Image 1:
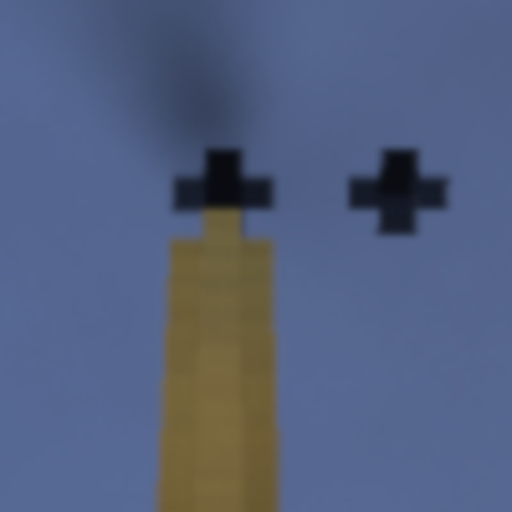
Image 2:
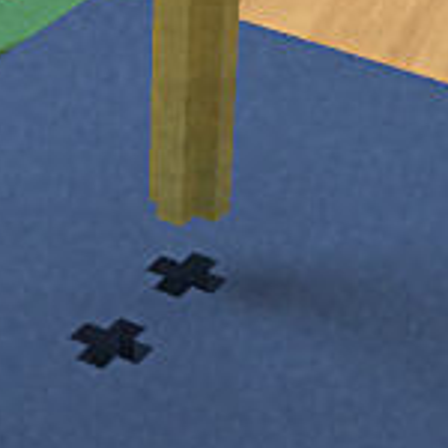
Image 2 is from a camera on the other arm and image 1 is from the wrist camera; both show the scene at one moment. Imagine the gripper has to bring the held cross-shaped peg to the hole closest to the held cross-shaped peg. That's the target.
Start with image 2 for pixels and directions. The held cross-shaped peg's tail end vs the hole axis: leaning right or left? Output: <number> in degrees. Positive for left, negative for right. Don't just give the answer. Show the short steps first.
Tip at (189, 204)
20 mm back along its center line: (194, 50)
If it were straight, that would be at (194, 49)
The difference has a component of 0.7 px right
At about 9.25 px/mm, that's 0.7 / 9.25 = 0.1 mm
Its tail end leans asin(0.1 / 20) = 0° that way
=> 0
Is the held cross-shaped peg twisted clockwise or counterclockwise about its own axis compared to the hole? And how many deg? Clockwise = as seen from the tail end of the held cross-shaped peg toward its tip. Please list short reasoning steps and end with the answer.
Across its tip, its midline runs from (156, 192) to (222, 216)
Matched to the hole, that would run from (156, 192) to (222, 216)
So it's rolled about 0°
=> 0°
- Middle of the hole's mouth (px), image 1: (223, 193)
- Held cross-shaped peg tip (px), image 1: (220, 255)
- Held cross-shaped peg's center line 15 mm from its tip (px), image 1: (219, 364)
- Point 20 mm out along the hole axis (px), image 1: (220, 330)
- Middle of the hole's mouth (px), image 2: (186, 274)
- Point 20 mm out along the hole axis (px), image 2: (190, 125)
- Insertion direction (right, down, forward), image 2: [-0.07, 0.85, 0.51]
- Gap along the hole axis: 9.6 mm
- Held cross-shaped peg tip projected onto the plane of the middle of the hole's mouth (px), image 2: (187, 274)
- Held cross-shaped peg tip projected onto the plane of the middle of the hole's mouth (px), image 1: (222, 193)
